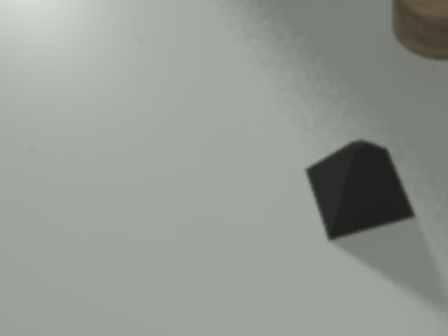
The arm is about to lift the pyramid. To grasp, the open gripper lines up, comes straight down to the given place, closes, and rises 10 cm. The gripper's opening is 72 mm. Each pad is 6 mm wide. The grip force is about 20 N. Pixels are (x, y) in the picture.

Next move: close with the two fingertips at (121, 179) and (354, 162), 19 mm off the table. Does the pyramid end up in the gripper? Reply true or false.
false
